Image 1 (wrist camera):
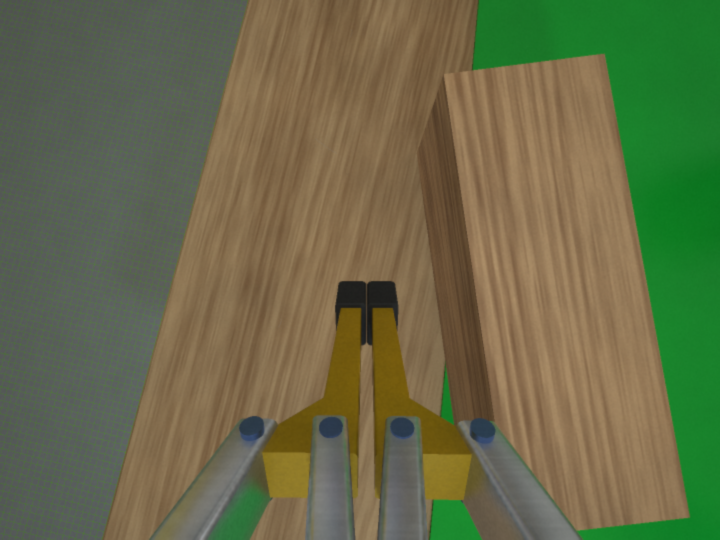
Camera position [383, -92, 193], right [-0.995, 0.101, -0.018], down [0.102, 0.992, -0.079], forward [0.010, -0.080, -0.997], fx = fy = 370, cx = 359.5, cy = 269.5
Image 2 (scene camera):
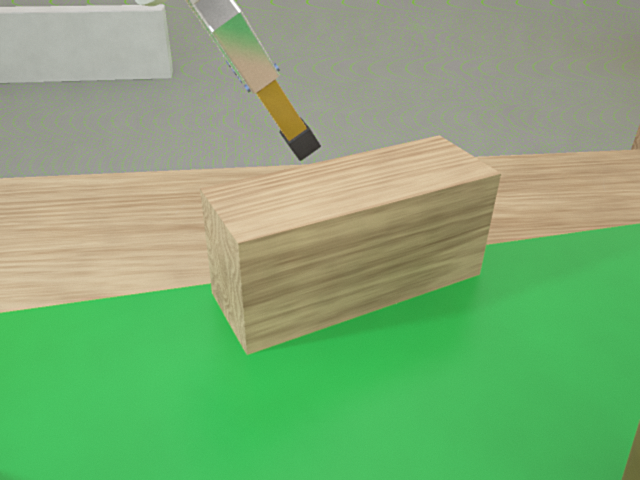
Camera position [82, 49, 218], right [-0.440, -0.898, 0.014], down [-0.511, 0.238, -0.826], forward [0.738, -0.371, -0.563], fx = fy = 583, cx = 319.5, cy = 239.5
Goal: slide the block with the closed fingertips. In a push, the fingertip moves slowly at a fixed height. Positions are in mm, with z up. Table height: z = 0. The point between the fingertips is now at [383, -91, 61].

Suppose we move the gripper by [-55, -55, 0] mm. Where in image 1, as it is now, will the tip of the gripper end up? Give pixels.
[501, 135]

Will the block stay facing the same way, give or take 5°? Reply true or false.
false

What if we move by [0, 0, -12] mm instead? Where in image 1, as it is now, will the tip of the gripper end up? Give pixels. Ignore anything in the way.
[365, 300]

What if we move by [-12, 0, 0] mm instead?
[400, 297]
